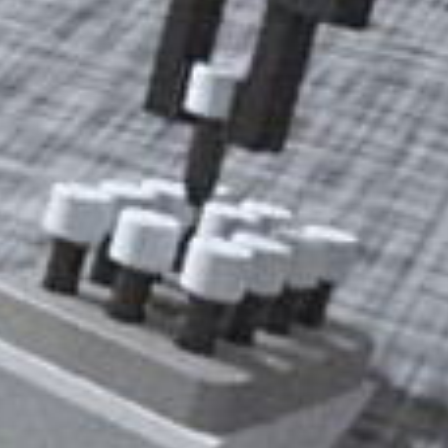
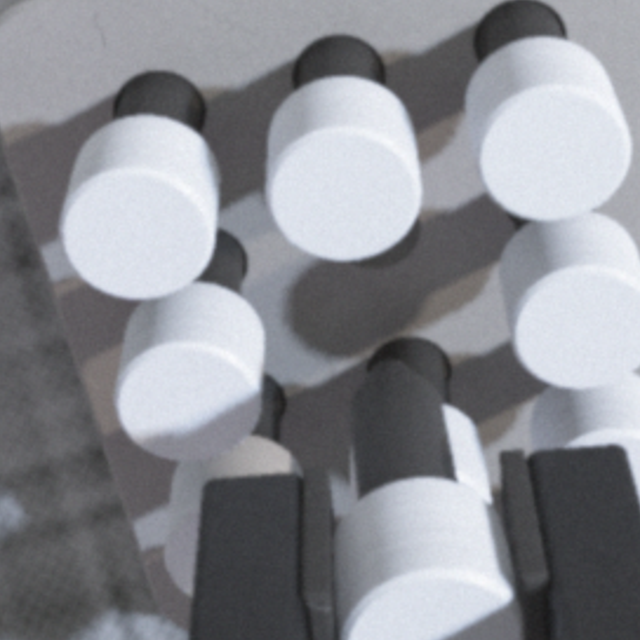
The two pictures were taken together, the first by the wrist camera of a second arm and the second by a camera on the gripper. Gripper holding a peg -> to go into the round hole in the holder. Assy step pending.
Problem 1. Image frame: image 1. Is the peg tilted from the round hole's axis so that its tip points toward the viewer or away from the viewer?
toward
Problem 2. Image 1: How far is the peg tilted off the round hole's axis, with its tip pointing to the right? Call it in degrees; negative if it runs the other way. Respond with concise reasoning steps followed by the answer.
Tip at [194, 205]
30 mm back along its center line: [221, 83]
If it were straight, that would be at [227, 85]
The difference has a component of 6.1 px to the left
At about 4.31 px/mm, that's 6.1 / 4.31 = 1.4 mm
Its tail end leans asin(1.4 / 30) = 3° that way, so its tip points to the right
So: 3
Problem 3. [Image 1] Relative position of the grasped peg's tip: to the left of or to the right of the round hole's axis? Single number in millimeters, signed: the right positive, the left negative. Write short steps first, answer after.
Tip at [194, 205], round hole at [168, 310]
Gap along the axis ≈ 26.7 mm
Pushed straight in, it lands at [165, 309]
Its miss has a component of 2.5 px to the left
Scale that way ≈ 4.15 px/mm
Offset = 2.5 / 4.15 = 0.6 mm
So: -0.6
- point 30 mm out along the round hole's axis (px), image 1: [200, 193]
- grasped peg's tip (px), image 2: [389, 377]
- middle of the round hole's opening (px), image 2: [375, 230]
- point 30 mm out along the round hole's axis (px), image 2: [387, 404]
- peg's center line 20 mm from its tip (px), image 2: [414, 525]
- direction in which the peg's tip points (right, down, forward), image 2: [-0.09, -0.38, 0.92]
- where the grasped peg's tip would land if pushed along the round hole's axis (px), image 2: [378, 226]
